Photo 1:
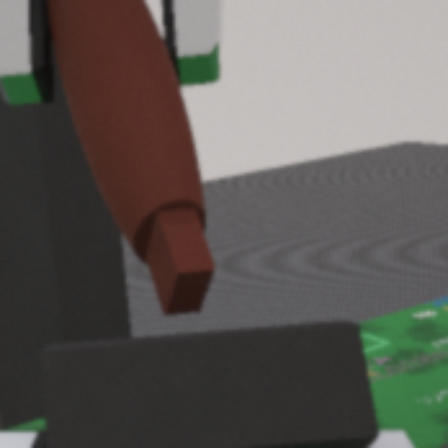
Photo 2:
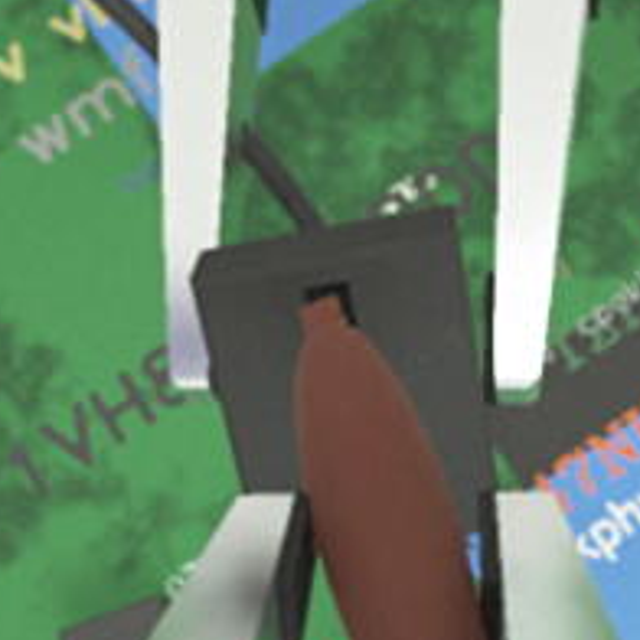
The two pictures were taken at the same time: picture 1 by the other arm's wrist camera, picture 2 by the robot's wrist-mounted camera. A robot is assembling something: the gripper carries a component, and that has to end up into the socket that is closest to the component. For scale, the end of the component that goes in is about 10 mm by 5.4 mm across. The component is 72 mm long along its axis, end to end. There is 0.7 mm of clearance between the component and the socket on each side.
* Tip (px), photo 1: (189, 293)
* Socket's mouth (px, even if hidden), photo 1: (196, 355)
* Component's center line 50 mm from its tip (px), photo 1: (106, 46)
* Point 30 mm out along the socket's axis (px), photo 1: (171, 161)
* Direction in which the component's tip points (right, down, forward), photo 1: [0.25, 0.83, -0.50]
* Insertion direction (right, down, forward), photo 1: [0.10, 0.94, -0.33]
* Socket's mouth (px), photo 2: (332, 320)
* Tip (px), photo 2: (328, 328)
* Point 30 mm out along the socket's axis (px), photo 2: (326, 400)
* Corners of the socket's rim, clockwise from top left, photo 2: (302, 288), (348, 280), (362, 351), (317, 359)
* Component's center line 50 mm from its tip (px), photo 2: (393, 553)
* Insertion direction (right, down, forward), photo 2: [0.04, -0.43, 0.90]
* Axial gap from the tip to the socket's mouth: 0.83 cm
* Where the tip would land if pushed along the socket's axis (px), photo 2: (330, 308)
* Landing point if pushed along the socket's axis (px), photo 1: (196, 350)
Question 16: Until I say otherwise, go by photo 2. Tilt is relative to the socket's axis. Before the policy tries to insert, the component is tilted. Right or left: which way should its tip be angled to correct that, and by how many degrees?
Right, 11 degrees
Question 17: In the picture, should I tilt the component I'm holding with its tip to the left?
No
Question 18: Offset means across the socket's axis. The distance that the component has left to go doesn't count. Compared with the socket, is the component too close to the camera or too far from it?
Too close
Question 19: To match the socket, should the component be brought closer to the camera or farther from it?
Farther
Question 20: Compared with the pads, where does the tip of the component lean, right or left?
Left
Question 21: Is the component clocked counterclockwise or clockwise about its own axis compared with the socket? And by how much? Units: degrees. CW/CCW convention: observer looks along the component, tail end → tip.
Counterclockwise, 10°
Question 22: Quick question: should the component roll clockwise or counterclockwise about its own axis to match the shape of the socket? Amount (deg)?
Clockwise, 10°
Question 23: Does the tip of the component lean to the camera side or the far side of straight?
It leans to the camera side, by 9°.
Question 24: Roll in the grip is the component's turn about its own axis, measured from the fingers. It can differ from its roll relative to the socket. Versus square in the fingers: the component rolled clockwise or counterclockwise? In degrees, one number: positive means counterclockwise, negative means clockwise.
16
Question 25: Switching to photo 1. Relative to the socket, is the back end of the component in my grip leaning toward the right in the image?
No
